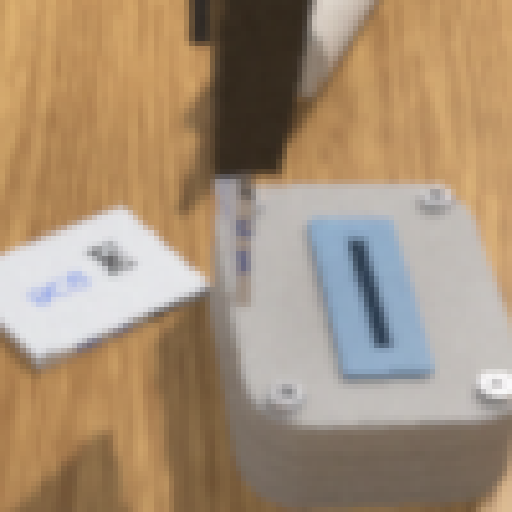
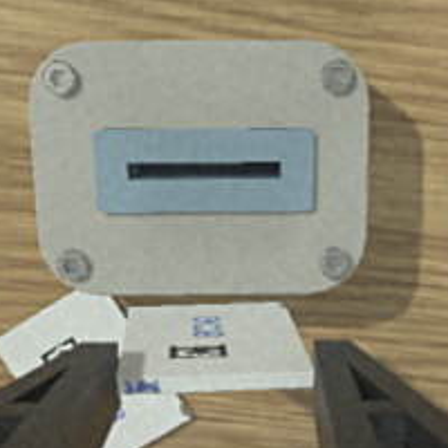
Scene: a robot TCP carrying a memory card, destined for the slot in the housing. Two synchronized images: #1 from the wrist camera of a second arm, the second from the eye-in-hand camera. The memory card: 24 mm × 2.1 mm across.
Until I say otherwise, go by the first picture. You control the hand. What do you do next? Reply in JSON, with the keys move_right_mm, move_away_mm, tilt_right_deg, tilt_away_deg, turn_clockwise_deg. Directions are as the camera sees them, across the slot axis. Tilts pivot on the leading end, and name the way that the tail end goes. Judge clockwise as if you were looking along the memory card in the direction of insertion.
{"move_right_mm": 20.2, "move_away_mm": 4.9, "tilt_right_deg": 2, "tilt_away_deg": 6, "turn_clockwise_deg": 0}
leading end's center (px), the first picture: (232, 246)
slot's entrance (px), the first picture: (369, 291)
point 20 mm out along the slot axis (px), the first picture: (384, 180)
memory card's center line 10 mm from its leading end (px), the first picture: (233, 193)
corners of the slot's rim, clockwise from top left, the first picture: (346, 238), (364, 238), (393, 347), (374, 348)
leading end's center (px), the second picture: (207, 311)
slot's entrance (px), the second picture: (204, 170)
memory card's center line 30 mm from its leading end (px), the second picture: (216, 378)
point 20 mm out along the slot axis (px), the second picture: (194, 182)
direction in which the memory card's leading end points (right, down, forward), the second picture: [-0.10, -0.30, 0.95]
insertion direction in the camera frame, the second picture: [0.00, -0.26, 0.97]
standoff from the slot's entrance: 9.6 mm
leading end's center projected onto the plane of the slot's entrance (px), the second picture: (210, 297)
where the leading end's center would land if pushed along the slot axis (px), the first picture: (228, 298)
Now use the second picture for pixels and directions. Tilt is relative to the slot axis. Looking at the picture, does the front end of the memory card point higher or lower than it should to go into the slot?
higher
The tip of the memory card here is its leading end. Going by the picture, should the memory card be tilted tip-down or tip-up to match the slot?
tip-down
